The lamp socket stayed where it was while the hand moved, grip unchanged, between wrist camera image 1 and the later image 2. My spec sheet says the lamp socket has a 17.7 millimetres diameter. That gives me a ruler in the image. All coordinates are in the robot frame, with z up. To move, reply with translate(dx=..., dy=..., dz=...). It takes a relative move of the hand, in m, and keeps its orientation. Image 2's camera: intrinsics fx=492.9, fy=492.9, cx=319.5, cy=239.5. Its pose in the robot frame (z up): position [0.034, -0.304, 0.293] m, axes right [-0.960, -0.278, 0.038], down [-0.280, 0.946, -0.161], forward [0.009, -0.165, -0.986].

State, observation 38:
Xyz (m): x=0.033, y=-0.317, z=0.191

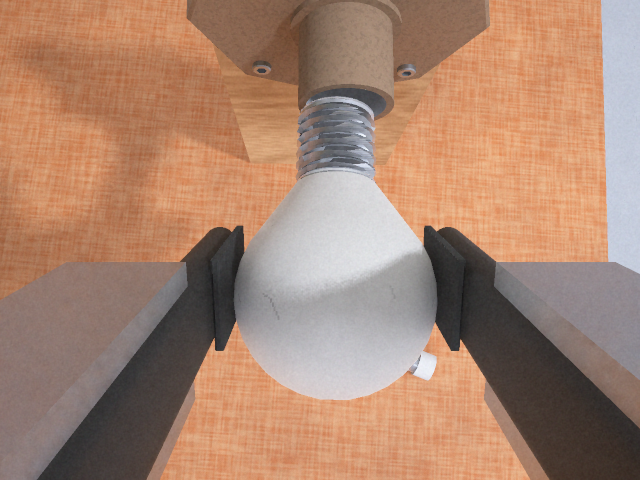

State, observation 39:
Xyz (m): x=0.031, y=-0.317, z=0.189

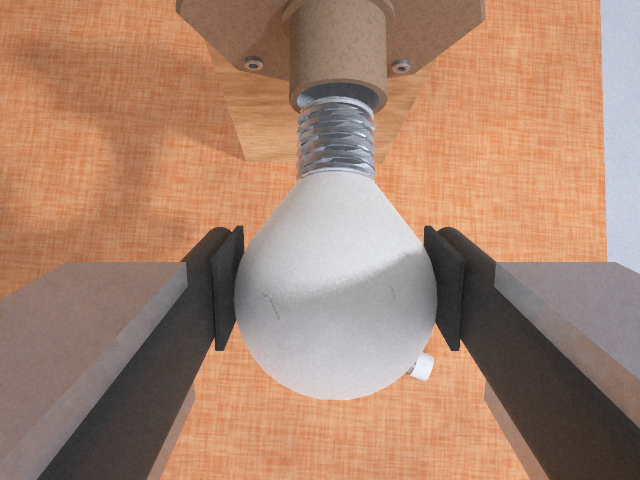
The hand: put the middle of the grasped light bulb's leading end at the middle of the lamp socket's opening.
translate(dx=0.000, dy=-0.003, dz=0.001)
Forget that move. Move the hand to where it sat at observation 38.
translate(dx=0.002, dy=0.000, dz=0.002)
